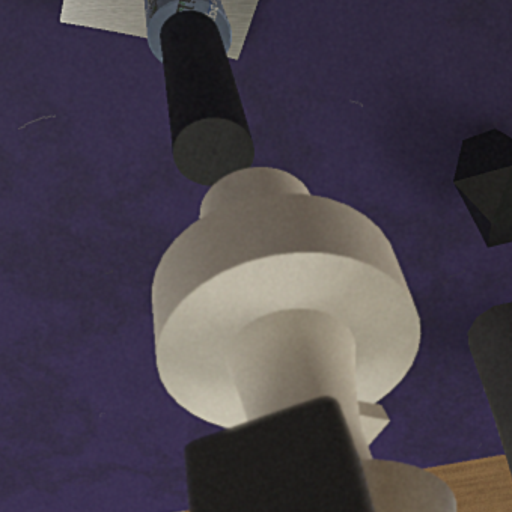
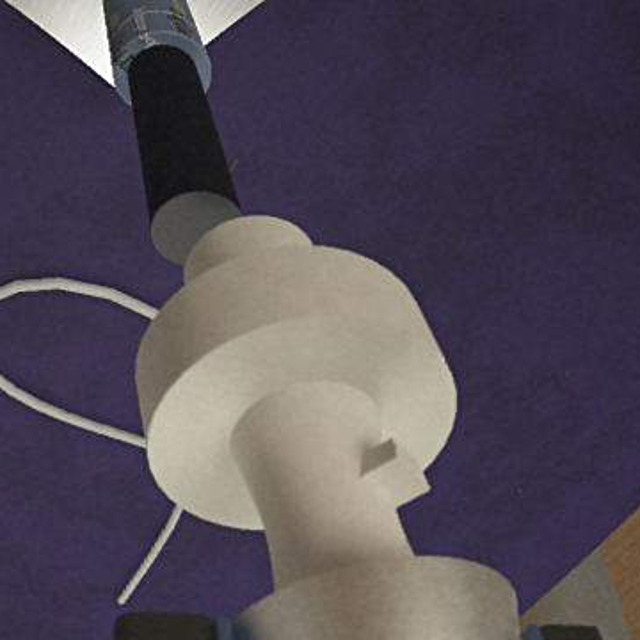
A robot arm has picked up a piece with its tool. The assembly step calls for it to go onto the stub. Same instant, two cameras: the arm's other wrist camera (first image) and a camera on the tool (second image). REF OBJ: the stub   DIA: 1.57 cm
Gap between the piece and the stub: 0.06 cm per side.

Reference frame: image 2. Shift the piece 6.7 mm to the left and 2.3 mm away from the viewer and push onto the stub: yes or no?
No. Swing the piece's rear end 3° to the left, pivoting on its leading end. Then make that move, and push it straight on.
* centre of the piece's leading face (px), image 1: [256, 212]
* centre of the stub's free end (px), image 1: [213, 153]
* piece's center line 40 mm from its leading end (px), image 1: [297, 385]
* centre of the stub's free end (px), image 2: [198, 230]
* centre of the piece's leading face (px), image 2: [250, 270]
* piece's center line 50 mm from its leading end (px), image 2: [335, 540]
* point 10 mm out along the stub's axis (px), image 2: [205, 265]
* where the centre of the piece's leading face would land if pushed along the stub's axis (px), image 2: [235, 212]
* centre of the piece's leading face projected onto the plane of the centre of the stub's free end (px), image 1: [246, 166]

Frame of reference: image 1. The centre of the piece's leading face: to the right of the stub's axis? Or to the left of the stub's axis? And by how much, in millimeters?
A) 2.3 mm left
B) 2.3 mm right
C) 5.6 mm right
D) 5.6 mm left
C

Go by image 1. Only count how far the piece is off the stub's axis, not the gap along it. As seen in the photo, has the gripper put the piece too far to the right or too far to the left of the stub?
It has put it too far to the right.
